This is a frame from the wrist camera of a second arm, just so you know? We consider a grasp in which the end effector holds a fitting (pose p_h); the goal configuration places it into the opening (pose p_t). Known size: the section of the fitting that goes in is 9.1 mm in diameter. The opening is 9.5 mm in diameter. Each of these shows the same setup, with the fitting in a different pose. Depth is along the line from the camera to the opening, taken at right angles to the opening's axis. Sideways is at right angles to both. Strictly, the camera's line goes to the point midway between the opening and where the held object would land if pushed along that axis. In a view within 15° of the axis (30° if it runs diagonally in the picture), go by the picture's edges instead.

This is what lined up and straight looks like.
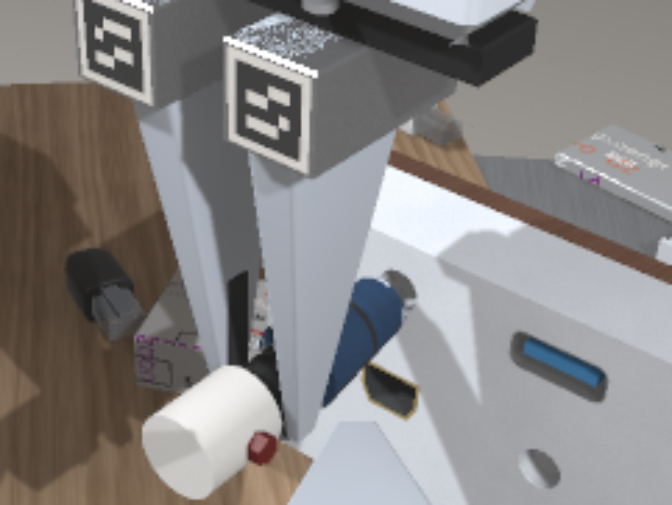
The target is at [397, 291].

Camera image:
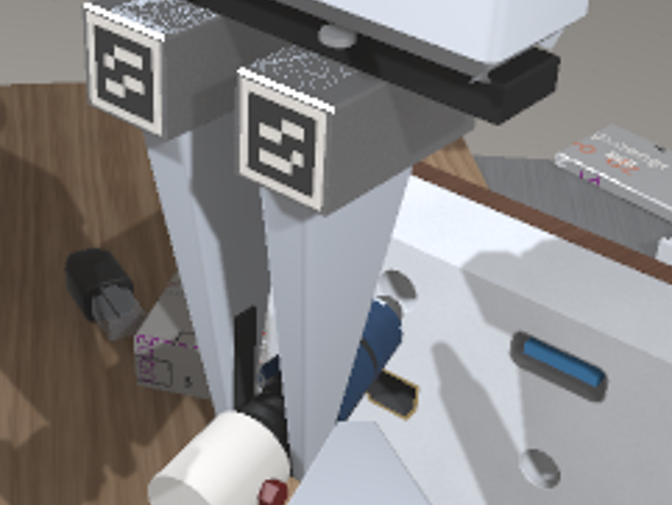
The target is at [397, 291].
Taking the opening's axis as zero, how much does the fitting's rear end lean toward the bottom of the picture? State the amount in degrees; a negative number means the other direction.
6

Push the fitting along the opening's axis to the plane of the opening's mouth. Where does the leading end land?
[413, 290]

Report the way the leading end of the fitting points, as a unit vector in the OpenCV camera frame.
[0.53, -0.54, 0.65]

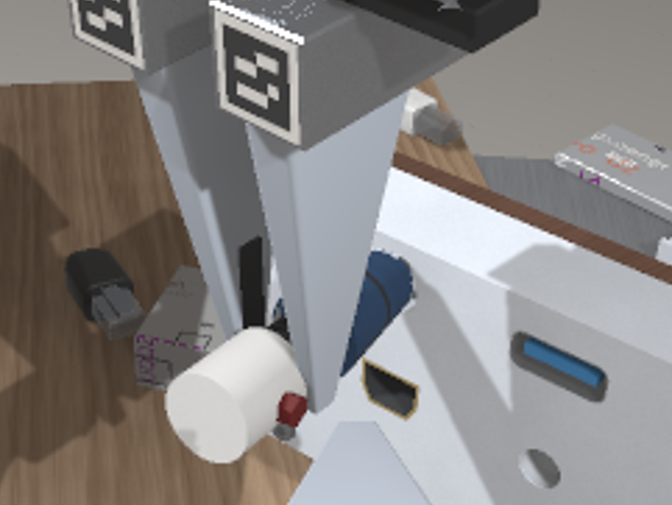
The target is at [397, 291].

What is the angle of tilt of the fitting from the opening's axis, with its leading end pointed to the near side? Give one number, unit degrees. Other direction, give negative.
-7

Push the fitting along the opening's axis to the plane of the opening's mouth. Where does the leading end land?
[400, 268]

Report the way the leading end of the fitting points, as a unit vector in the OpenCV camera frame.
[0.50, -0.40, 0.76]

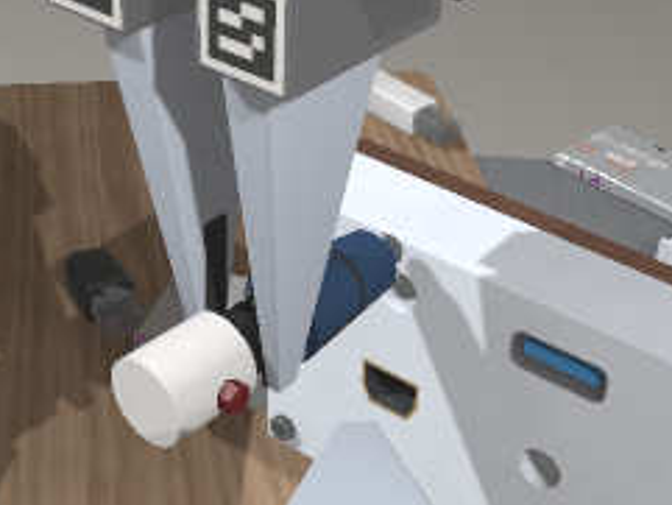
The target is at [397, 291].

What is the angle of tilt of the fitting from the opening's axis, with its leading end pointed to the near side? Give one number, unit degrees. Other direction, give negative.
3

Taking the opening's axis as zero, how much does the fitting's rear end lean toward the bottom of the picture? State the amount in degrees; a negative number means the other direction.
-3

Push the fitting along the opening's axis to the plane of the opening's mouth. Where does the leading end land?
[403, 238]

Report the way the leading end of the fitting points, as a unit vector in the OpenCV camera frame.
[0.64, -0.43, 0.64]
